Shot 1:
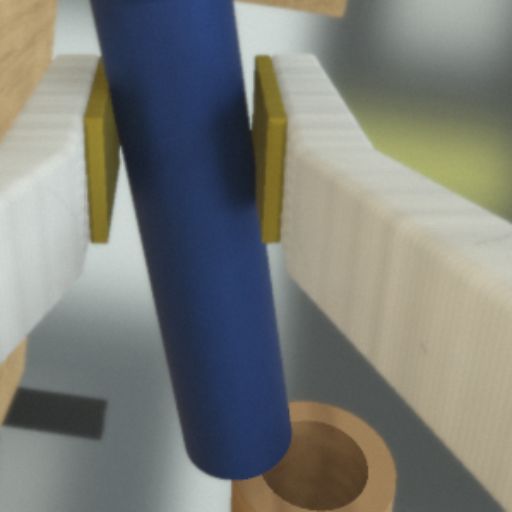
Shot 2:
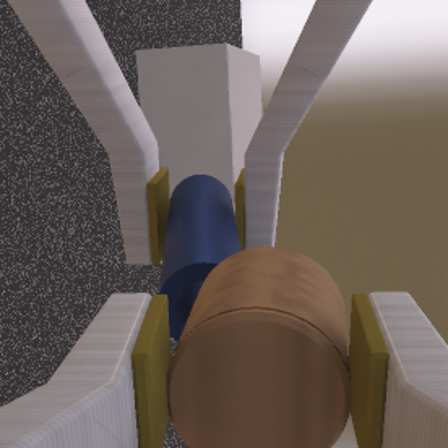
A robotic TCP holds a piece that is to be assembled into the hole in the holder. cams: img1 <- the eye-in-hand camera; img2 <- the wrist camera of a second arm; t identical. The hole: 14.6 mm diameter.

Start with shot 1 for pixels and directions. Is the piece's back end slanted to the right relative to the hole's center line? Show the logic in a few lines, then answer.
Tip at (237, 434)
50 mm back along its center line: (177, 89)
If it were straight, that would be at (250, 85)
The difference has a component of 71.8 px to the left
At about 9.43 px/mm, that's 71.8 / 9.43 = 7.6 mm
Its back end leans asin(7.6 / 50) = 9° that way, so its tip points to the right
Final answer: no
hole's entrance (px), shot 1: (313, 462)
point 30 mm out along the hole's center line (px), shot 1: (330, 279)
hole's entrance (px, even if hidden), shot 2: (269, 318)
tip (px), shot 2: (204, 306)
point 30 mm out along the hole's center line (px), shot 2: (279, 253)
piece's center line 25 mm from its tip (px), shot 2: (202, 255)
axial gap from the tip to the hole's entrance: 4.8 mm
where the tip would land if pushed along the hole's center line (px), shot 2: (199, 319)
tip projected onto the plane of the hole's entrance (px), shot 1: (236, 460)

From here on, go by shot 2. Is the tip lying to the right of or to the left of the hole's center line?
left

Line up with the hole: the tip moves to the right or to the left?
right
